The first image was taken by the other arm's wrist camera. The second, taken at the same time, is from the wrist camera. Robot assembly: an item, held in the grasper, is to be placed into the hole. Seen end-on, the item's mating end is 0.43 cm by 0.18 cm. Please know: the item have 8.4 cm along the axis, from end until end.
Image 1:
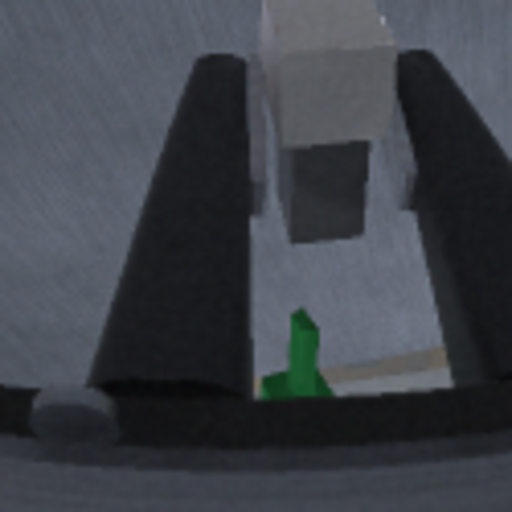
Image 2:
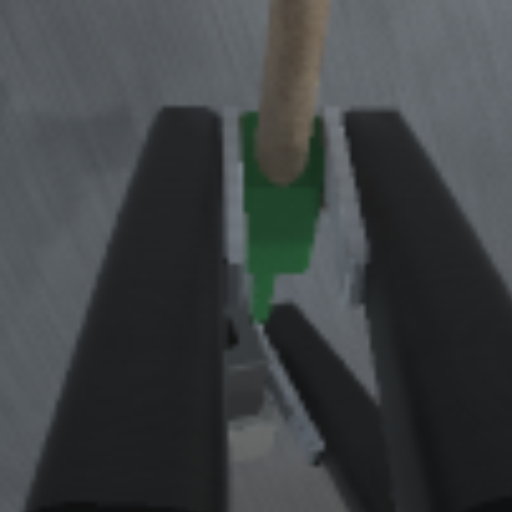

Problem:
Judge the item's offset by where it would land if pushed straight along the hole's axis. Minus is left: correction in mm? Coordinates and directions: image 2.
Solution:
-3 mm
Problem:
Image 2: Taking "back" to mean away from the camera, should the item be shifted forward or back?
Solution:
back
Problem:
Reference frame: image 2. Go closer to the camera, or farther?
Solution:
Farther.
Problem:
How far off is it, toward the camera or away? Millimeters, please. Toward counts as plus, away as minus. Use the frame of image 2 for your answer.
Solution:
+3 mm
